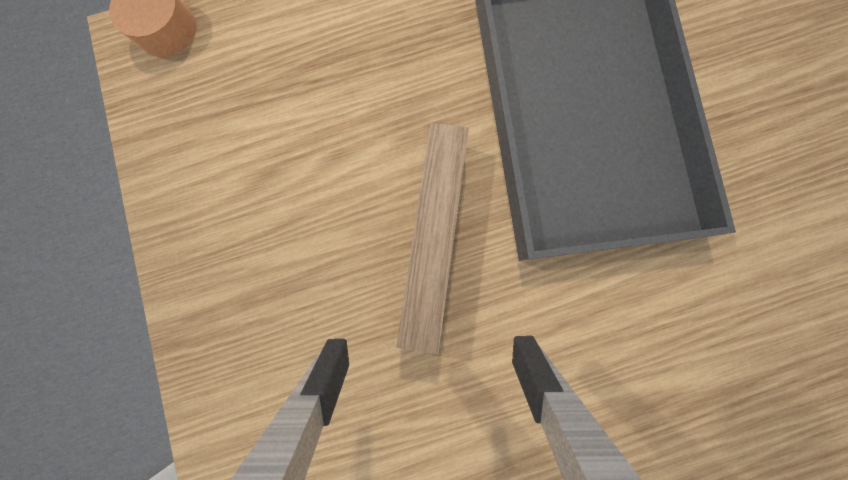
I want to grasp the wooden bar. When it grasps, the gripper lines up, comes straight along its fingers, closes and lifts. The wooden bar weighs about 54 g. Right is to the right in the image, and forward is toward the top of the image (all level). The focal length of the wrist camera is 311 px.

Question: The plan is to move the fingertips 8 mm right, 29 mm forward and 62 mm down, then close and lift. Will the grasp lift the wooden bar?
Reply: Yes.

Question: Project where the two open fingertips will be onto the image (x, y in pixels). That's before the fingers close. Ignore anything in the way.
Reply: (387, 282) and (497, 280)

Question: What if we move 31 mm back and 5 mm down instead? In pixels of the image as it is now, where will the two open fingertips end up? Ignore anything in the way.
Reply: (349, 425) and (512, 423)

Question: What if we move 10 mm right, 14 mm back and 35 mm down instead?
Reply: (382, 364) and (513, 362)
